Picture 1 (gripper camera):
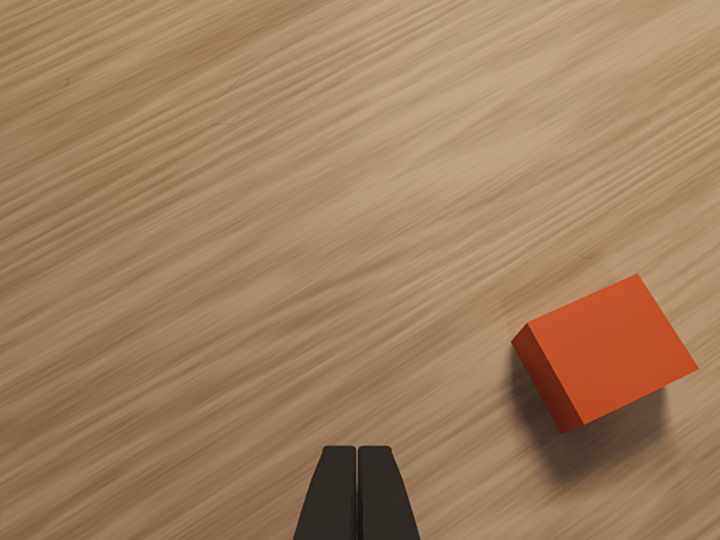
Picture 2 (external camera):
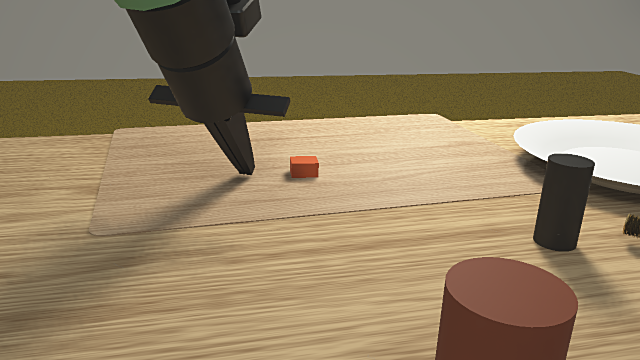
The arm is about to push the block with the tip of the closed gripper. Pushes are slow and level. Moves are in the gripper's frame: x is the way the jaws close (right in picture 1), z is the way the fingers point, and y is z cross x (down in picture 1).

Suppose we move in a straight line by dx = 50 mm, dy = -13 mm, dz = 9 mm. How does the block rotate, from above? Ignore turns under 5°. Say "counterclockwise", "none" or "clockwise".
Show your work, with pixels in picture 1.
The push goes from (357, 470) to (604, 388).
In picture 1, it goes mostly right.
The center of mass is at (599, 354). Projected to the push's height, it's at (595, 357).
The push's line passes below the center of mass.
Pushing right, below the center of mass, turns it counterclockwise.
Answer: counterclockwise
